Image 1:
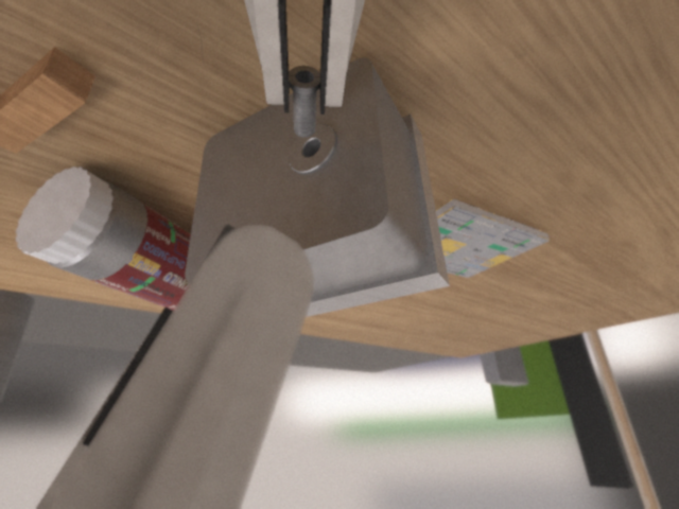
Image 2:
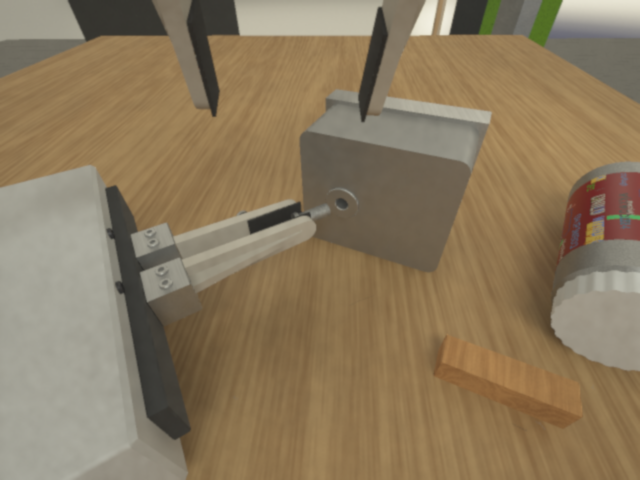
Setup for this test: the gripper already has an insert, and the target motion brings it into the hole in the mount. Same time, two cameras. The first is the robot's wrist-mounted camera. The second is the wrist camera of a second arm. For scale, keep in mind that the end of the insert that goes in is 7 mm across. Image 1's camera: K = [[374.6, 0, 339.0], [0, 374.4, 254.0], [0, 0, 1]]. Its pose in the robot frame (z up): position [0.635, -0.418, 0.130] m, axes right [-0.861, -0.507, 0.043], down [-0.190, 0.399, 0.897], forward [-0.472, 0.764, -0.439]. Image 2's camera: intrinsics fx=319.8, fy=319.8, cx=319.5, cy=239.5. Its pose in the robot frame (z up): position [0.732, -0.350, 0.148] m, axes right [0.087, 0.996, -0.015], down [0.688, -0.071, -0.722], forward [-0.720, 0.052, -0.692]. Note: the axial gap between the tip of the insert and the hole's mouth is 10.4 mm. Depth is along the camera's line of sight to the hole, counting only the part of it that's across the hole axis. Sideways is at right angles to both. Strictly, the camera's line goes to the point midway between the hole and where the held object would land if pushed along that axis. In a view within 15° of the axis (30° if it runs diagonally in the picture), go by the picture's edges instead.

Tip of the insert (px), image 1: (304, 129)
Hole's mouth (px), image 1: (310, 147)
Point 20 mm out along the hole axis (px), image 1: (275, 110)
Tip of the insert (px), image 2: (327, 209)
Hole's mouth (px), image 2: (341, 204)
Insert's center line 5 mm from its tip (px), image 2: (319, 212)
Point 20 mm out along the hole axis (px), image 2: (327, 225)
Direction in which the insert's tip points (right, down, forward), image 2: [0.86, -0.37, 0.35]
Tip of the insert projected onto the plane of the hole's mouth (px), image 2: (334, 199)
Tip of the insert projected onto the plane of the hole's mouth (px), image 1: (321, 148)
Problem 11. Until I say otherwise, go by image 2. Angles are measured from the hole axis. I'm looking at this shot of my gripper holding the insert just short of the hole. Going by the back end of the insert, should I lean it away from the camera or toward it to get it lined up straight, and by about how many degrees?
Toward the camera, 17.1°
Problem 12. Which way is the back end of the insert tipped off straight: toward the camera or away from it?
The back end is tipped away from the camera.
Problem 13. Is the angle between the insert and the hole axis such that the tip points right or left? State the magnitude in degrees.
Right, 30.2°
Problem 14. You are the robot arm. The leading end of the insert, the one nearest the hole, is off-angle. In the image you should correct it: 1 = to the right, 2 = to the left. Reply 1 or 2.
2
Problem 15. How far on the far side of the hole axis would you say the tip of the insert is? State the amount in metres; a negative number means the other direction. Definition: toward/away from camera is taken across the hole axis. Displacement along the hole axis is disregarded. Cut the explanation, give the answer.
-0.0002
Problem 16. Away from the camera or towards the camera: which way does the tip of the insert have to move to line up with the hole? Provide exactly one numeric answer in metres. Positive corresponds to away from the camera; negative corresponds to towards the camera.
0.0002
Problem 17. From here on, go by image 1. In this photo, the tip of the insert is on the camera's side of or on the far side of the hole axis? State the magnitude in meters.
Camera's side, 0.0042 m
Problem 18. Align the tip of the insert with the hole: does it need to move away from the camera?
Yes
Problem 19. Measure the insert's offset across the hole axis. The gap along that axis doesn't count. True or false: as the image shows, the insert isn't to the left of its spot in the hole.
True
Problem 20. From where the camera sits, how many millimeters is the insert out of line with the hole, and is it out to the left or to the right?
2.6 mm, to the right
